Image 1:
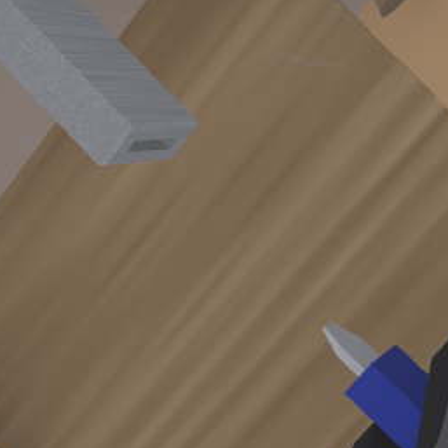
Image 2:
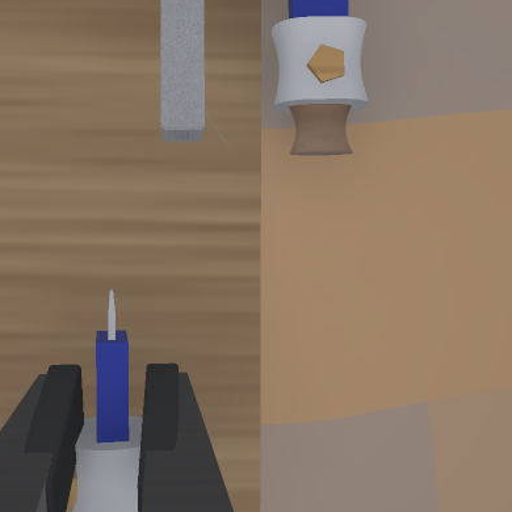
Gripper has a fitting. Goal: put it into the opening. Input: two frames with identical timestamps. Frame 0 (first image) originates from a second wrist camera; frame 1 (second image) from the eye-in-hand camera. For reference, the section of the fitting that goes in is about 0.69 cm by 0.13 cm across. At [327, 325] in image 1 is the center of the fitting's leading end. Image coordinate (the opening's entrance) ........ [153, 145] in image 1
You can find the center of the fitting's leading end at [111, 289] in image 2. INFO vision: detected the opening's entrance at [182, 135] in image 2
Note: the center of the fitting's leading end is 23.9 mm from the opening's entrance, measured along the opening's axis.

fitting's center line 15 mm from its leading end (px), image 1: [407, 402]
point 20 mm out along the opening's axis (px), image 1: [273, 268]
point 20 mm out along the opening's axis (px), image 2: [183, 271]
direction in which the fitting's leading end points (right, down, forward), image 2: [-0.01, -1.00, -0.02]
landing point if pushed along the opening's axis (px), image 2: [111, 155]
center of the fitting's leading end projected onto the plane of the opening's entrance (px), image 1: [209, 204]

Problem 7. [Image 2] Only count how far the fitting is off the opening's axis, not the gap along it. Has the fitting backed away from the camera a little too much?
Yes

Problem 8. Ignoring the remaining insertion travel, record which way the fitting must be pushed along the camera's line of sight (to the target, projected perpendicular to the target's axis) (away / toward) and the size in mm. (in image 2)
Toward, 22.9 mm

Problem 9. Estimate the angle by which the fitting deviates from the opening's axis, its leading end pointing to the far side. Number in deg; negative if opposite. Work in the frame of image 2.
-4

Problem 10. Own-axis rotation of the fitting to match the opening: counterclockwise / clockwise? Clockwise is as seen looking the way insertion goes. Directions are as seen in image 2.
counterclockwise

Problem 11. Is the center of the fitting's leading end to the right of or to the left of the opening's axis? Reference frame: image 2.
left

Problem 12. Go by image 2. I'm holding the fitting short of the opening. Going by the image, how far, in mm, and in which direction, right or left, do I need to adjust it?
11.5 mm, right

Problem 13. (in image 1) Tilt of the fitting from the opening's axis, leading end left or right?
left
